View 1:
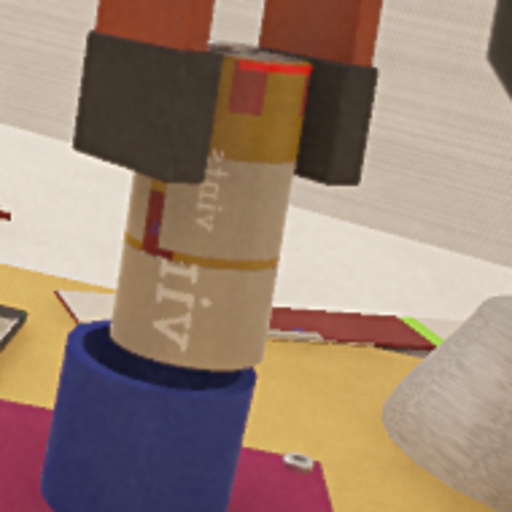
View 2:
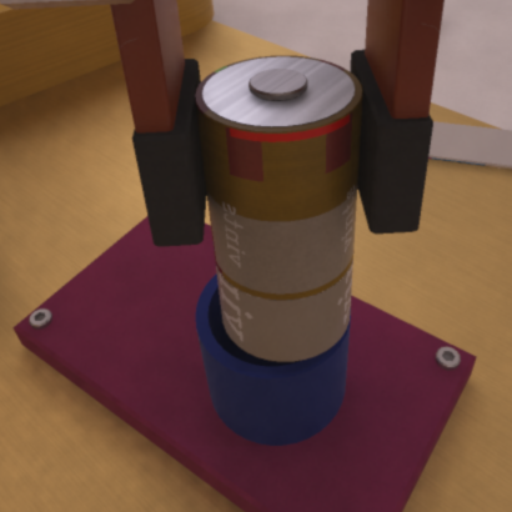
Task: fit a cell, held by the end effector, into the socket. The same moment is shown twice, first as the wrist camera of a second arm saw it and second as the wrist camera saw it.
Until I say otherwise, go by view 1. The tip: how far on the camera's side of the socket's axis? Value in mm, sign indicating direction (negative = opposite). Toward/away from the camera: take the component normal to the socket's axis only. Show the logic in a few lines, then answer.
View 1: tip at (186, 346), socket at (161, 355)
View 2: tip at (285, 310), socket at (272, 309)
Let g be the gap along the axis, d the offset away from view 1's camera, and s the offset to the right in view 1
s ≈ 3.7 mm
In view 1 it looks 2.5 mm out along the axis: 0.94 g + 0.35 d = 2.5
In view 2 it looks 2.6 mm across the axis (right is positive): 0.67 d + 0.74 s = 2.6
Solving: g = 2.7 mm, d = -0.2 mm
=> 0.2
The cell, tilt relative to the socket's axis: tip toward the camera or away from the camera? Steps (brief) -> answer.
If it were straight, the cell would be seen about 70° from end-on
It's seen about 74° from end-on
Its tail end leans 74 - 70 = 4° away from the camera, so its tip points toward the camera
=> Toward
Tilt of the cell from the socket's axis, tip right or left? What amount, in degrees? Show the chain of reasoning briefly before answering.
Tip at (186, 346)
50 mm back along its center line: (231, 51)
If it were straight, that would be at (246, 55)
The difference has a component of 16.0 px left
At about 6.26 px/mm, that's 16.0 / 6.26 = 2.6 mm
Its tail end leans asin(2.6 / 50) = 3° that way, so its tip points right
=> Right, 3°
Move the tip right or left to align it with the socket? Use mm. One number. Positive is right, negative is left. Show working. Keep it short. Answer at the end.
Tip at (186, 346), socket at (161, 355)
Gap along the axis ≈ 2.7 mm
Pushed straight in, it lands at (183, 360)
Its miss has a component of 22.2 px right
Scale that way ≈ 5.96 px/mm
Offset = 22.2 / 5.96 = 3.7 mm
=> -3.7
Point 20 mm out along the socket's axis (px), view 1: (184, 243)
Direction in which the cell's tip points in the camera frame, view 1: [-0.13, 0.98, 0.15]
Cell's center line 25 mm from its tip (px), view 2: (282, 214)
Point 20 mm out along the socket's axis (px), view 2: (268, 243)
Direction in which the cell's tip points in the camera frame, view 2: [0.03, 0.81, 0.59]
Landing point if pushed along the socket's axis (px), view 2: (286, 318)
